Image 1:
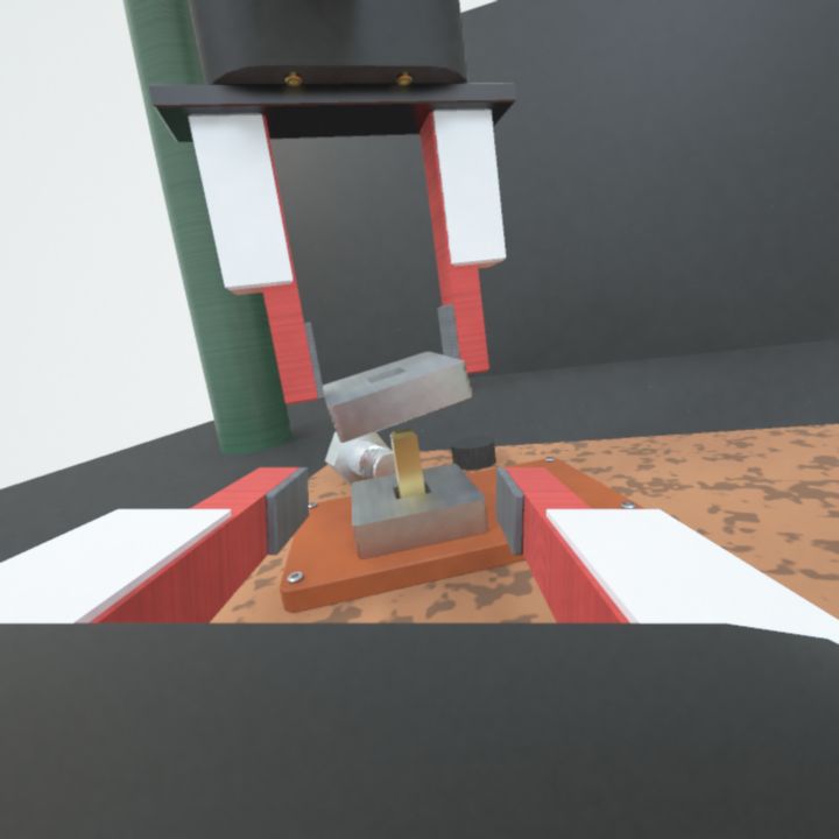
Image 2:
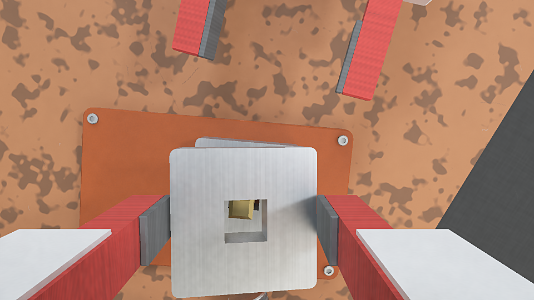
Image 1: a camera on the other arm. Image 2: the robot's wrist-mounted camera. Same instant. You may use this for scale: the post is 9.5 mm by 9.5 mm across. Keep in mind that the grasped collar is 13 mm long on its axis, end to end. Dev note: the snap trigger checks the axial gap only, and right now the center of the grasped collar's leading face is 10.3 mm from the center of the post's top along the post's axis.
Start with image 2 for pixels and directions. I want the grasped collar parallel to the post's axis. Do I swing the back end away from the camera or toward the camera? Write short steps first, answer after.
Leading end at (242, 212)
10 mm back along its center line: (245, 219)
If it were straight, that would be at (240, 221)
The difference has a component of 2.7 px toward the camera
At about 2.88 px/mm, that's 2.7 / 2.88 = 0.9 mm
Its back end leans asin(0.9 / 10) = 5° that way, so its leading end points away from the camera
Answer: away
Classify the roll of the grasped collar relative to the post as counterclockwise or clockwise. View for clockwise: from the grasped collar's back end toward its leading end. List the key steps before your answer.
Across its leading end, its midline runs from (174, 215) to (306, 210)
Matched to the post, that would run from (174, 209) to (306, 216)
So it's rolled about 5° counterclockwise
Answer: counterclockwise
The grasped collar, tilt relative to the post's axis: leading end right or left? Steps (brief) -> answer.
Leading end at (242, 212)
10 mm back along its center line: (245, 219)
If it were straight, that would be at (240, 221)
The difference has a component of 4.1 px right
At about 2.96 px/mm, that's 4.1 / 2.96 = 1.4 mm
Its back end leans asin(1.4 / 10) = 8° that way, so its leading end points left
Answer: left
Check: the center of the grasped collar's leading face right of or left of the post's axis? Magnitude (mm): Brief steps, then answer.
Leading end at (242, 212), post at (240, 208)
Gap along the axis ≈ 10.3 mm
Pushed straight on, it lands at (244, 205)
Its miss has a component of 2.7 px right
Scale that way ≈ 2.54 px/mm
Offset = 2.7 / 2.54 = 1.1 mm
Answer: right, 1.1 mm
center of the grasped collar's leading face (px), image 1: (395, 406)
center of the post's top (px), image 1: (402, 431)
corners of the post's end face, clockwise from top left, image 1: (393, 430), (409, 428), (411, 431), (395, 434)
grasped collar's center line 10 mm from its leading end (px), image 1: (388, 382)
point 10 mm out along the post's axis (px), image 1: (398, 406)
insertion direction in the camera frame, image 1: [0.14, 0.97, 0.18]
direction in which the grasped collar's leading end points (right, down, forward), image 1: [0.27, 0.92, 0.27]
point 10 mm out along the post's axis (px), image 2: (238, 215)
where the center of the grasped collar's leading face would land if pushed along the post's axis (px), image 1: (399, 432)
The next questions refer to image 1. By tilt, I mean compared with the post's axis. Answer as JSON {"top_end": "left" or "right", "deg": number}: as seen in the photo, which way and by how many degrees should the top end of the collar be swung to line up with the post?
{"top_end": "right", "deg": 8}
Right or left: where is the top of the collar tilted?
left
